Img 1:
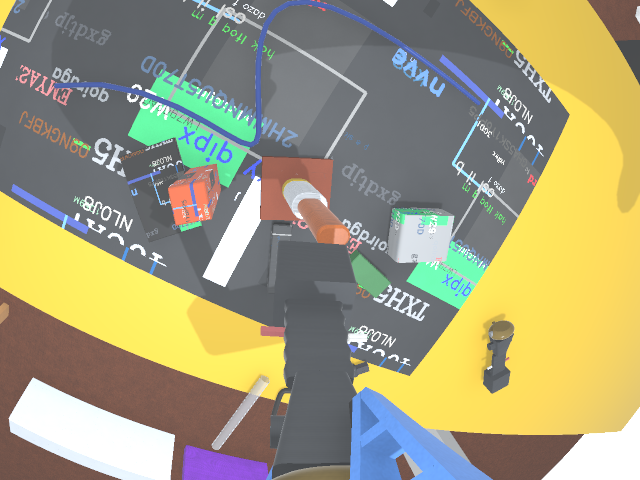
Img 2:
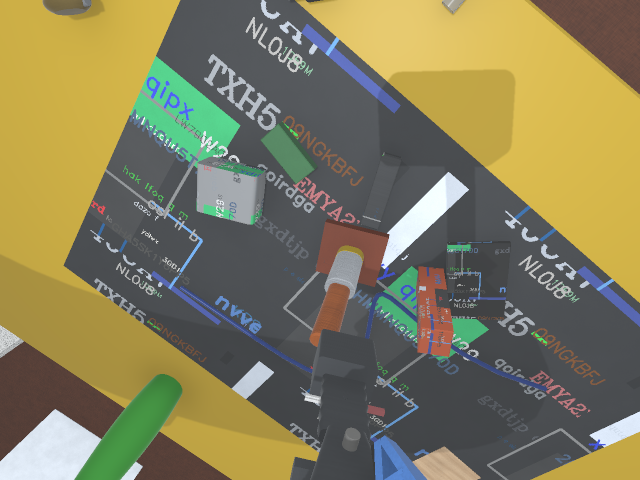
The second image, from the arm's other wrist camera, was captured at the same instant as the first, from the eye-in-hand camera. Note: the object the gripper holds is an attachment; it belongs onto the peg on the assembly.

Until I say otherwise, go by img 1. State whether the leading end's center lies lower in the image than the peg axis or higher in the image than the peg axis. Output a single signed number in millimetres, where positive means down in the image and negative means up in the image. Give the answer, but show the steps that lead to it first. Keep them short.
Leading end at [310, 265], peg at [334, 237]
Gap along the axis ≈ 11.6 mm
Pushed straight on, it lands at [304, 254]
Its miss has a component of 15.6 px down in the image
Scale that way ≈ 2.25 px/mm
Offset = 15.6 / 2.25 = 6.9 mm
=> 6.9

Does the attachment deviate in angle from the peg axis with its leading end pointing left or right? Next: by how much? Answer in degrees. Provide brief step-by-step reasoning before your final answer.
Leading end at [310, 265]
50 mm back along its center line: [318, 368]
If it were straight, that would be at [346, 340]
The difference has a component of 26.0 px left
At about 3.69 px/mm, that's 26.0 / 3.69 = 7.0 mm
Its rear end leans asin(7.0 / 50) = 8° that way, so its leading end points right
=> 8 degrees right

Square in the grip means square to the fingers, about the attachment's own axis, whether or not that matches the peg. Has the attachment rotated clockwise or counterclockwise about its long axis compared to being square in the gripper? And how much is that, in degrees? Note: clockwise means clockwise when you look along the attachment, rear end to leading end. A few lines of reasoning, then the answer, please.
Across its leading end, its midline runs from [276, 263] to [343, 267]
Square in the fingers, that would run from [281, 249] to [336, 280]
So it's rolled about 30° counterclockwise
=> 30 degrees counterclockwise

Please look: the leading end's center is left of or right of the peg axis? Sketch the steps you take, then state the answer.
Leading end at [310, 265], peg at [334, 237]
Gap along the axis ≈ 11.6 mm
Pushed straight on, it lands at [304, 254]
Its miss has a component of 29.2 px left
Scale that way ≈ 2.36 px/mm
Offset = 29.2 / 2.36 = 12.4 mm
=> Left

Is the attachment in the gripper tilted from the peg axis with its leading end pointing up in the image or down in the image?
Up

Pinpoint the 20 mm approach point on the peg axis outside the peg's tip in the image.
[347, 254]

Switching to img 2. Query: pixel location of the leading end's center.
[343, 352]

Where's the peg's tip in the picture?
[322, 342]

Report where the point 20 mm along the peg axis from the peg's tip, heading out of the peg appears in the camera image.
[313, 369]

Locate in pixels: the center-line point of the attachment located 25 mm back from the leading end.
[343, 385]

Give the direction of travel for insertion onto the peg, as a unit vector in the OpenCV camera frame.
[0.22, -0.41, 0.89]

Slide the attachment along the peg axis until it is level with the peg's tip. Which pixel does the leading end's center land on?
[346, 337]
